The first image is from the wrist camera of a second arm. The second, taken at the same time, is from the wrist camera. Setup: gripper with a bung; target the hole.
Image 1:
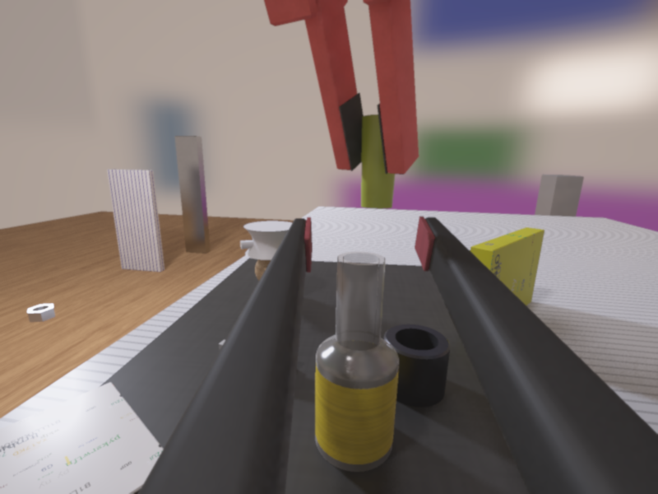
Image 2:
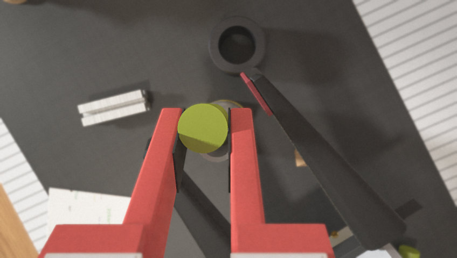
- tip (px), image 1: (376, 206)
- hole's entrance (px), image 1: (361, 257)
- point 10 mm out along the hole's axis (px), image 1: (362, 234)
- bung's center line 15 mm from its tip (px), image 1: (378, 170)
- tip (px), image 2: (212, 119)
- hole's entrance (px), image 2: (216, 141)
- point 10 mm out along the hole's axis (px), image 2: (214, 144)
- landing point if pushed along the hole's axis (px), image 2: (216, 116)
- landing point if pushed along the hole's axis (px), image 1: (374, 251)
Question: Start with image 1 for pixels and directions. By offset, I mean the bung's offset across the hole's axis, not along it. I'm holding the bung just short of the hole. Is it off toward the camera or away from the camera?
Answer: It's off away from the camera.
